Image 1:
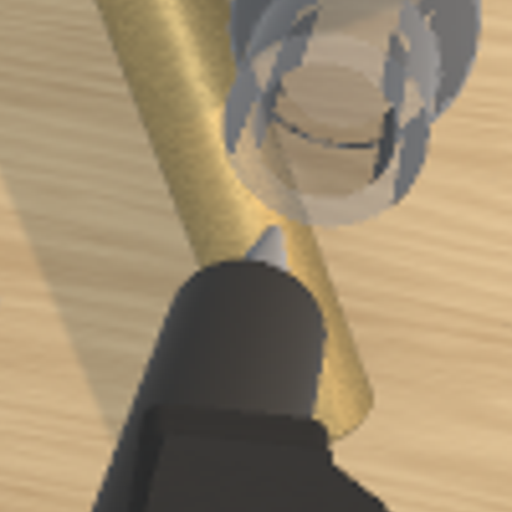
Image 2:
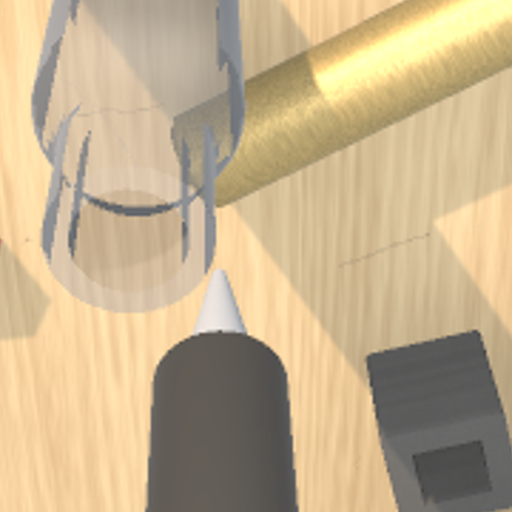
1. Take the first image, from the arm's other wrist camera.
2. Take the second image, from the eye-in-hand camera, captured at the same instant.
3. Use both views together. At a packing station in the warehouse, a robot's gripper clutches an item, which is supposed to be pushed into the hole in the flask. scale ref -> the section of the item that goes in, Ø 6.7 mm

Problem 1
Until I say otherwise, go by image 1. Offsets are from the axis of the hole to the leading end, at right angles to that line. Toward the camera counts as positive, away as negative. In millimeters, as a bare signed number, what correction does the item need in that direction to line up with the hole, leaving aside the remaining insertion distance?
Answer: 8.3
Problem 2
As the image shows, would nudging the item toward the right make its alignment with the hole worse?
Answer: No
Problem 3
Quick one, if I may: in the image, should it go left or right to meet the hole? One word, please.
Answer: right
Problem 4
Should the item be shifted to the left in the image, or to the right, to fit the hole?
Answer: It should be shifted to the right.
